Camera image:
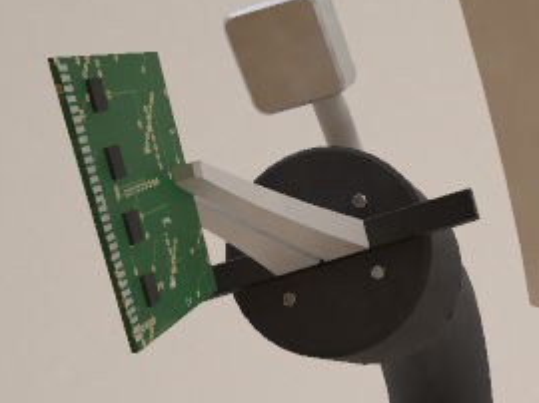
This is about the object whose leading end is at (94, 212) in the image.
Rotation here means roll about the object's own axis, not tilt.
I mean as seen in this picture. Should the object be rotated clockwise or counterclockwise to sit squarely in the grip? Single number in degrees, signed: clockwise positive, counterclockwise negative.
-9

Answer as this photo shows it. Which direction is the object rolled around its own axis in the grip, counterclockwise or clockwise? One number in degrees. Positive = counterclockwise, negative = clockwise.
-9

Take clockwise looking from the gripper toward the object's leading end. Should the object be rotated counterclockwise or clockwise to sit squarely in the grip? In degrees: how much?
clockwise, 9°
